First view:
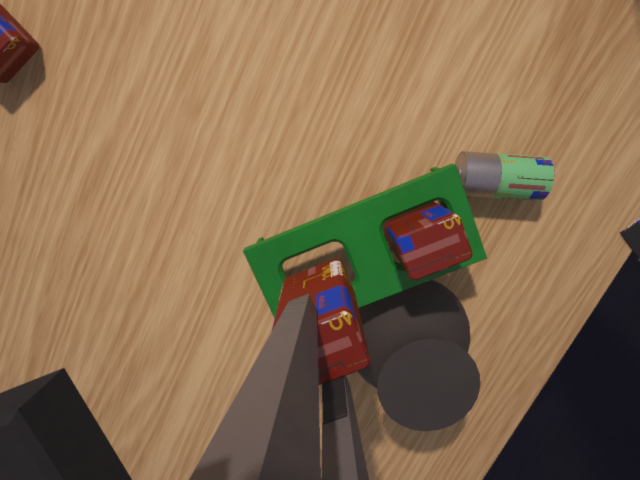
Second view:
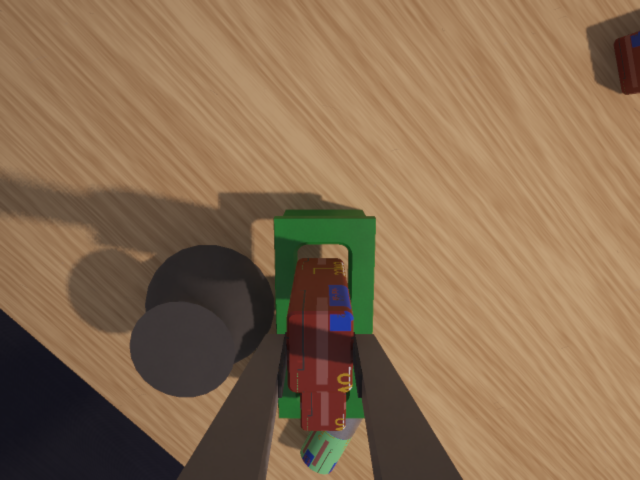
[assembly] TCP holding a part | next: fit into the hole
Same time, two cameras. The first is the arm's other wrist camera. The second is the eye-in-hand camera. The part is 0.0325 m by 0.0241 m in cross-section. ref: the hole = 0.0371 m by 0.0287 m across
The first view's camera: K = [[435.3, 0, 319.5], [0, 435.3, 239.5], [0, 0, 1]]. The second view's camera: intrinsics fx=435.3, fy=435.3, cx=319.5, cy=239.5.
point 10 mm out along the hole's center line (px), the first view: [318, 280]
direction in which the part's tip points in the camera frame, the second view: [0.00, -0.23, 0.97]
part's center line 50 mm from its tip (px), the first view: [319, 329]
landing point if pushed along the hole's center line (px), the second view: [320, 277]
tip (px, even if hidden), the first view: [319, 288]
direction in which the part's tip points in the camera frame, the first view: [0.00, -0.23, 0.97]
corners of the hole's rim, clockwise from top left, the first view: [278, 264], [340, 239], [359, 285], [298, 309]
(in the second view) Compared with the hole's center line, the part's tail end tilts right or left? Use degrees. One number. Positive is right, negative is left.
0
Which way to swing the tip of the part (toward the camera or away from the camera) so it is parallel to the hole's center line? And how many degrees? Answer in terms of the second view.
0 deg
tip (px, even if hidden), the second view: [320, 287]
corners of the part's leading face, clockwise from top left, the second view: [298, 259], [341, 259], [341, 315], [299, 315]
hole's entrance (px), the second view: [322, 277]
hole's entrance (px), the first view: [319, 275]
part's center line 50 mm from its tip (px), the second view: [320, 329]
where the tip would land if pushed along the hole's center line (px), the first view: [319, 277]
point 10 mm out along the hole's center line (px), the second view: [323, 283]
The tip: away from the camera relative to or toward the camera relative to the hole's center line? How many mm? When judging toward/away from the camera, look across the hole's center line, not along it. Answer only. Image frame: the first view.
away, 1.5 mm
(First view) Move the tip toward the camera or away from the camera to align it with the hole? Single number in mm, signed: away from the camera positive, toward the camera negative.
-1.5
